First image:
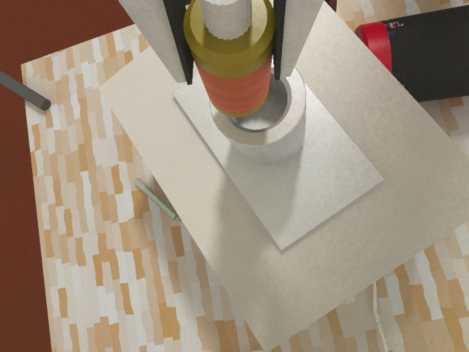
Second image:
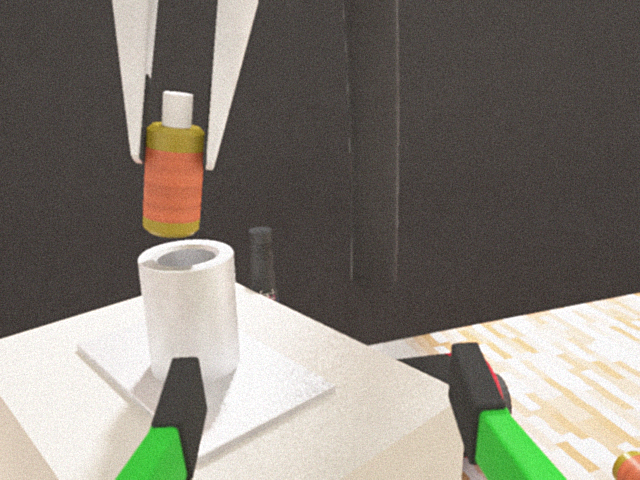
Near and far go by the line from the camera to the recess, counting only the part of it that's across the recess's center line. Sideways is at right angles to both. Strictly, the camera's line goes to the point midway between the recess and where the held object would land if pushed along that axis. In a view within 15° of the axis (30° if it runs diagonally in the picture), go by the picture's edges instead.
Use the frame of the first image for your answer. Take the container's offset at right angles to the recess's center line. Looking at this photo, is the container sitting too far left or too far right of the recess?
It's sitting too far left.
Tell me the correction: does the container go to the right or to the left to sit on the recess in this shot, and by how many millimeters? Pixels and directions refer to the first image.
To the right, 5 millimeters
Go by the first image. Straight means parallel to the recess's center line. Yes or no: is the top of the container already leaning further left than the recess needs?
no
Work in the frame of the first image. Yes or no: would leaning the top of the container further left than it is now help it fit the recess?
yes
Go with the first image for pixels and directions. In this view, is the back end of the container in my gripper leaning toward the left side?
No
